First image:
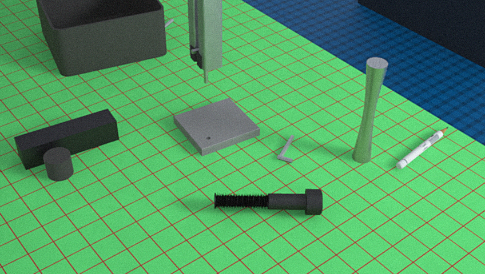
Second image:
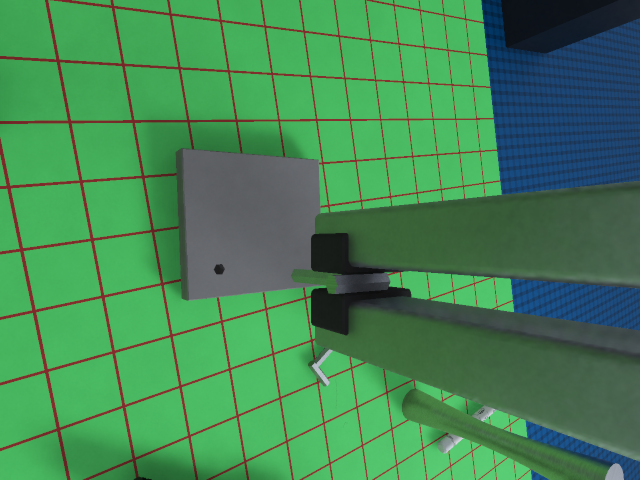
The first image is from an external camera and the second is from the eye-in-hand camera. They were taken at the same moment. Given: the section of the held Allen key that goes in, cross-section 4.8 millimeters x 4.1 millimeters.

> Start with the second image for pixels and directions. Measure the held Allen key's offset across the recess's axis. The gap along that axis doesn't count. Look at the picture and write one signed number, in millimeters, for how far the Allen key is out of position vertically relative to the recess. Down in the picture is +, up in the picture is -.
-1.1 mm
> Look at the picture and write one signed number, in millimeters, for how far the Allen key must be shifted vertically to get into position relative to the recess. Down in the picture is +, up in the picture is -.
+1.1 mm
